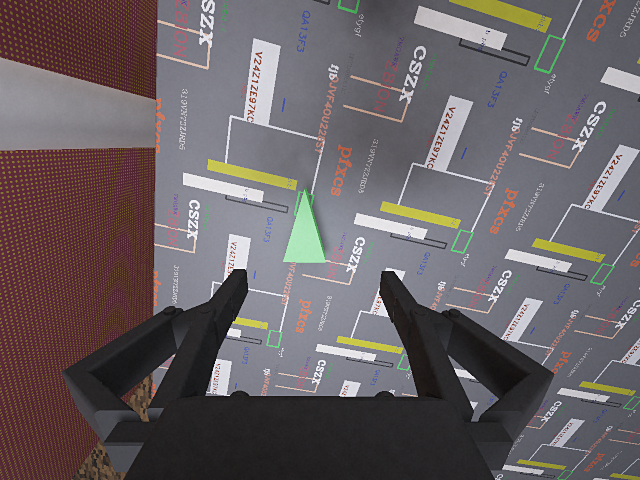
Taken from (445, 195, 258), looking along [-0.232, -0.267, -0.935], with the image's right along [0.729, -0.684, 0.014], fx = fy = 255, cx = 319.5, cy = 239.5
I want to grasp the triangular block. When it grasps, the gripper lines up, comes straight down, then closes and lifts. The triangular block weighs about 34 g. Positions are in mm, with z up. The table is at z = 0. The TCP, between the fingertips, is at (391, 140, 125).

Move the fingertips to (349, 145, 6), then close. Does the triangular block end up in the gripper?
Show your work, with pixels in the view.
Open fingertips: (246, 245) and (320, 246)
Their height above the table: 6 mm
Way in: a finger hits the triangular block at (321, 247).
Answer: No.
